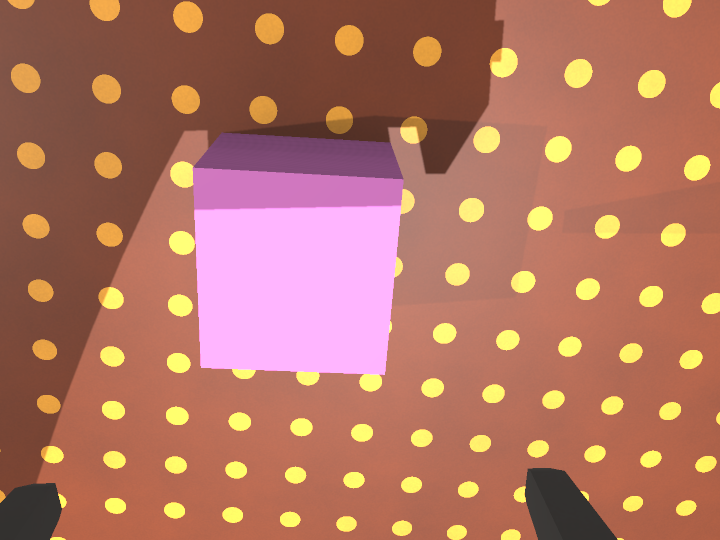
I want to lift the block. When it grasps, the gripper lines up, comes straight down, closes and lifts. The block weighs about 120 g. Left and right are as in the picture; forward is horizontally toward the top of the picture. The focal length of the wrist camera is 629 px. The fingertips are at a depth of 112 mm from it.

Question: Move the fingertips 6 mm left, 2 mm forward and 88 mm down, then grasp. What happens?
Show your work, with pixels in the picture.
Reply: Open fingertips: (155, 279) and (427, 273)
Their height above the table: 24 mm
Way in: clear.
The fingers overlap it by 19 mm from their tips.
Width at the pads: 53 mm
Once gripped, the pads press on it about 5° from head-on.
Weight: about 120 g
Center of mass: (300, 249), 8 mm horizontally from the middle of where it's gripped
The pads can hold that.
Answer: It's held firmly, and lifts cleanly.

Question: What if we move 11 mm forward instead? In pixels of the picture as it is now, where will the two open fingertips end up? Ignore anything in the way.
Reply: (46, 445) and (532, 430)
